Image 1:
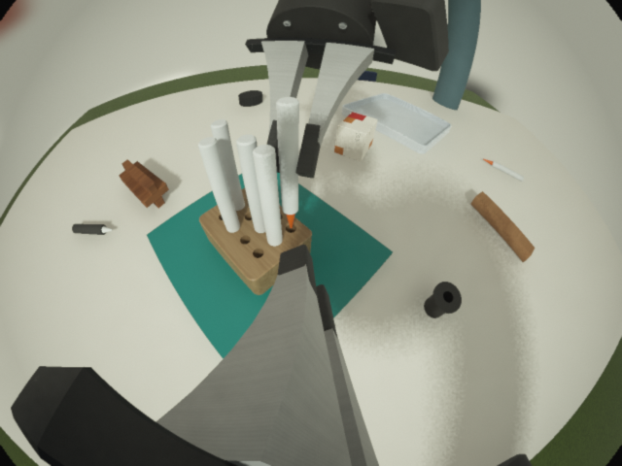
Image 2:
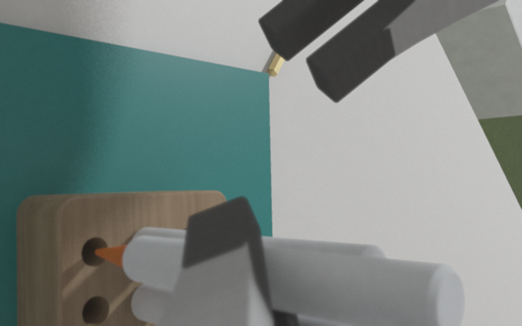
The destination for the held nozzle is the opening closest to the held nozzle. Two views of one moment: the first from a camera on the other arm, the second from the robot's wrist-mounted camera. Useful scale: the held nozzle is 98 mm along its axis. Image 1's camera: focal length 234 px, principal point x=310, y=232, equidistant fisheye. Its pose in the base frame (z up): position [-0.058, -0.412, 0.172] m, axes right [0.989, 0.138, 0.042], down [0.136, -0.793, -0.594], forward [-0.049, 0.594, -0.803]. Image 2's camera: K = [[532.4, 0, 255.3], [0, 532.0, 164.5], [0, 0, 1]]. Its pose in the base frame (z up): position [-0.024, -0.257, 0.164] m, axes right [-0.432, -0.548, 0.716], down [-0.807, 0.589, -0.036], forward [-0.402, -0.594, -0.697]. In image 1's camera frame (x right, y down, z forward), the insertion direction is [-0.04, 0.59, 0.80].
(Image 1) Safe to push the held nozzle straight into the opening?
Yes. It's lined up and straight, so guide it straight in.
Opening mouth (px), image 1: x=291, y=228
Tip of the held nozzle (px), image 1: x=291, y=227
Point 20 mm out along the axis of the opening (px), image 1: x=290, y=211
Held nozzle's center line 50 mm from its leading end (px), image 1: x=289, y=176
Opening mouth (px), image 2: x=95, y=252
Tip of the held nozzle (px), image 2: x=97, y=252
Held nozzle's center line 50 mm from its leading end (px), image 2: x=222, y=270
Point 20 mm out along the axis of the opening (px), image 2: x=136, y=258
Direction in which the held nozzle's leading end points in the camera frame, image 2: [-0.72, 0.04, 0.69]
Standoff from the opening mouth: 1.4 mm
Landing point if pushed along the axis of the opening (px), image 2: x=94, y=251
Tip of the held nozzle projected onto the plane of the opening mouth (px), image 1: x=291, y=228
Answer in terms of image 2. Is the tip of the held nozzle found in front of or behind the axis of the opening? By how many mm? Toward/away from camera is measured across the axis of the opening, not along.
In front, 0.1 mm
